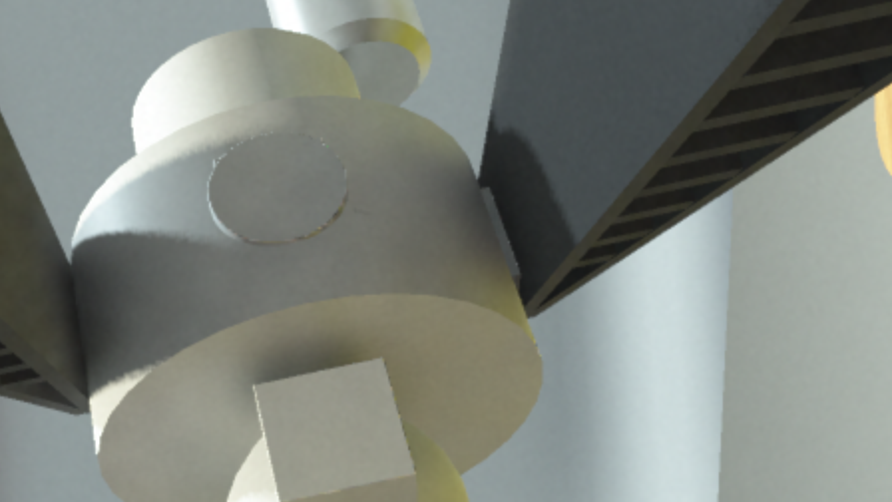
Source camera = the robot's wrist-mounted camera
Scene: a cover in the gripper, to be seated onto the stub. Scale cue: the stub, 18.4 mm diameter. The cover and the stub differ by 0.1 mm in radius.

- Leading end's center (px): (244, 110)
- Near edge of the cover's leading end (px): (218, 33)
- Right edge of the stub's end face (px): (419, 67)
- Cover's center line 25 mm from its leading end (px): (283, 268)
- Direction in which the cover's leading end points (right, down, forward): [-0.18, -0.81, 0.56]
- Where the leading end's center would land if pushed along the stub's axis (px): (243, 104)
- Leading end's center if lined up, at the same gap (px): (365, 88)
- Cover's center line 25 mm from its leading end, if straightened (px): (283, 268)
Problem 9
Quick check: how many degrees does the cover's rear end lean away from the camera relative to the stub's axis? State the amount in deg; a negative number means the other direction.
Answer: 0
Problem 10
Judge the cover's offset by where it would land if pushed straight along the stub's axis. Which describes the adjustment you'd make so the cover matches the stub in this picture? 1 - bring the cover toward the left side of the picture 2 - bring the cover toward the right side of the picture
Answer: 2
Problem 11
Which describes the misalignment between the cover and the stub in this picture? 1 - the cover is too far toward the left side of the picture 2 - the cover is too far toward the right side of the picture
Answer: 1
